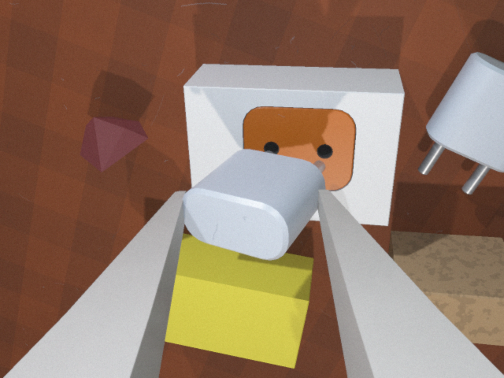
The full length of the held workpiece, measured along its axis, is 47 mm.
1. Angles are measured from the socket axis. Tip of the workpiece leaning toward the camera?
Yes
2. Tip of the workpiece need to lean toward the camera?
No
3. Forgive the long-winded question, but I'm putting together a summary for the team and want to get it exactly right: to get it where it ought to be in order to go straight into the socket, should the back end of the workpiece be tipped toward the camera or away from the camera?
Toward
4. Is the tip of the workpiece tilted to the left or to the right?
The tip is tilted to the right.
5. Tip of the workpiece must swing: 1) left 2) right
1
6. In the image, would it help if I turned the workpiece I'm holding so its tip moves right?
No
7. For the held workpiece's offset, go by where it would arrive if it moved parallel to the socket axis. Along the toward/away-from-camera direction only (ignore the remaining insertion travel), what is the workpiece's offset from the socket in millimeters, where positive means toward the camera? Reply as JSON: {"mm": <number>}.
{"mm": -2.6}
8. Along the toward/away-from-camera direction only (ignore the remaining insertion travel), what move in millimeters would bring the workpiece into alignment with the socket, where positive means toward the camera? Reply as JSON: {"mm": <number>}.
{"mm": 2.6}
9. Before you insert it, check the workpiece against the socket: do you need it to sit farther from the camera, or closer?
Closer
